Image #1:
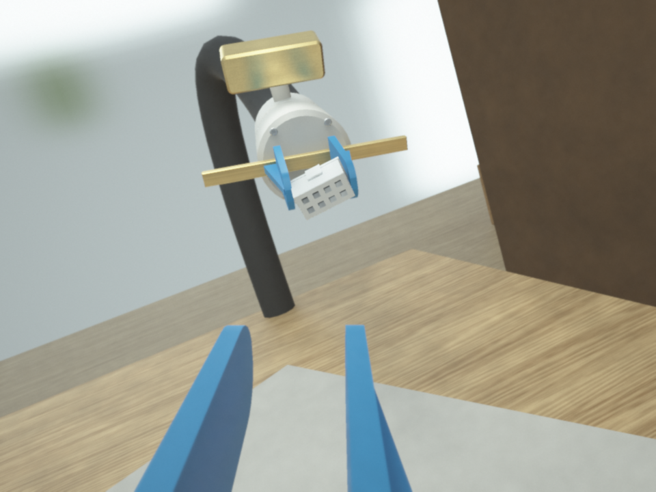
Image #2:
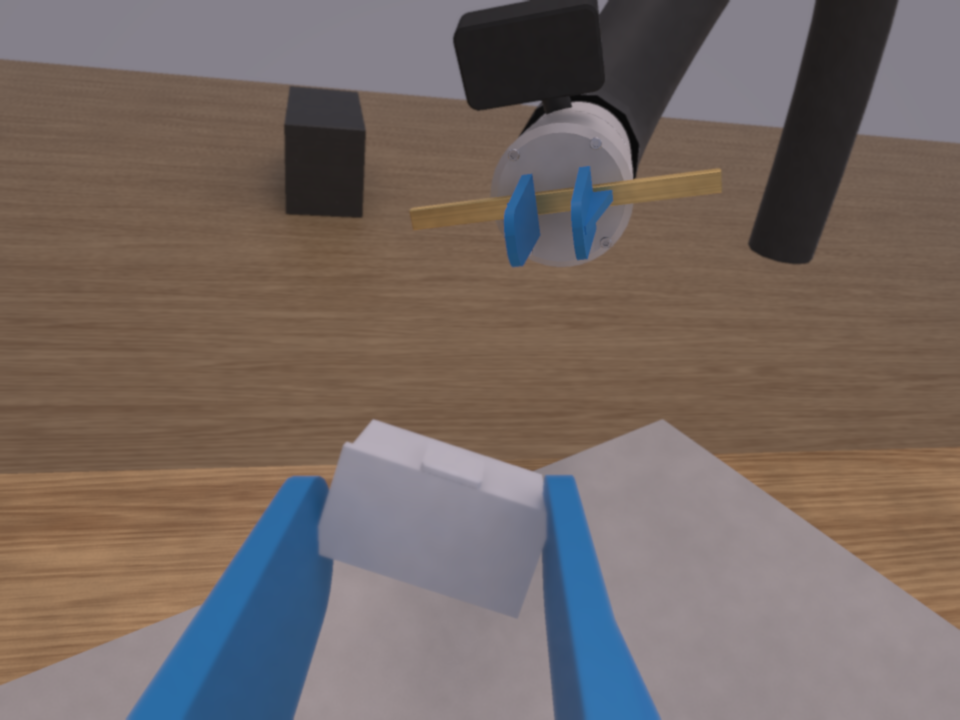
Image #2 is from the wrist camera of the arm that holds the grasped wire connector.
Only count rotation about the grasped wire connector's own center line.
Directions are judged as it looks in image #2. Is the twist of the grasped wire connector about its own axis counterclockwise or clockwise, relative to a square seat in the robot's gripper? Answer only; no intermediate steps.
clockwise
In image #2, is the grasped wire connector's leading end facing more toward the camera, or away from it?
away
